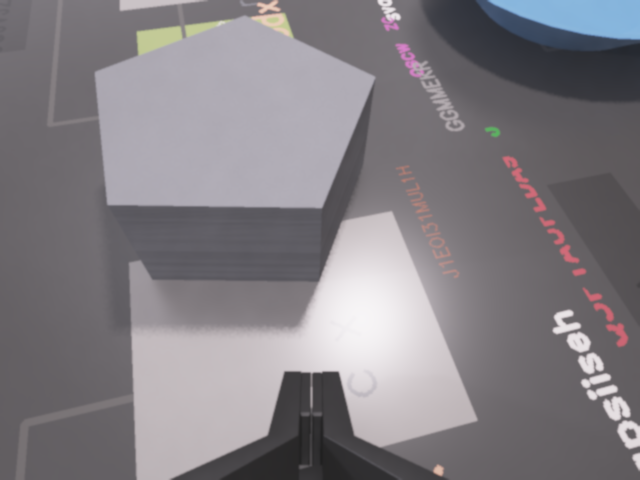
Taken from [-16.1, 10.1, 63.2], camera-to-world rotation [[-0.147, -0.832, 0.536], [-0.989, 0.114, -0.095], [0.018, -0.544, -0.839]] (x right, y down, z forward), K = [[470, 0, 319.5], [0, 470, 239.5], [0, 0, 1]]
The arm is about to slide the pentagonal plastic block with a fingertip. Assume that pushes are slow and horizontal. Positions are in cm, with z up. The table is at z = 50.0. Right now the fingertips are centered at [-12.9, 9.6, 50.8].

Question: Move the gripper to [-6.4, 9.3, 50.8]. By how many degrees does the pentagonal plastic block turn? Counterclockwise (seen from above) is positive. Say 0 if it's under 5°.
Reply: 14
